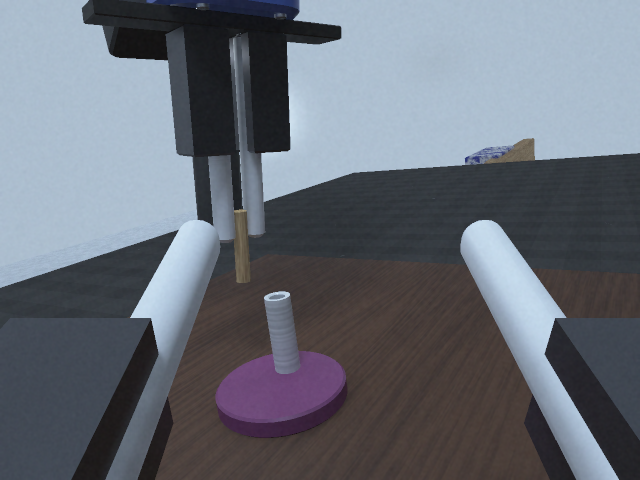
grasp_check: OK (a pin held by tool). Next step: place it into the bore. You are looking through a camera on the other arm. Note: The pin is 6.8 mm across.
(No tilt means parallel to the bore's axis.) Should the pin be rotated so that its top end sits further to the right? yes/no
no
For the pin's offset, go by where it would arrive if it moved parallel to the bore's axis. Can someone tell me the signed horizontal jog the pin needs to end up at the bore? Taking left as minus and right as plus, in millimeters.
+13.6 mm
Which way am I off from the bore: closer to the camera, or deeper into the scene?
Deeper into the scene.
